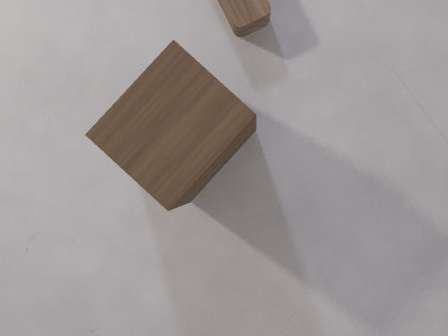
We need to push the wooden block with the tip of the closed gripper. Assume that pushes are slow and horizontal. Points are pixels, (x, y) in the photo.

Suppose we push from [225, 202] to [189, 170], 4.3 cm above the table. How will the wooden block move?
It slides, and turns clockwise by about 5° (seen from above).
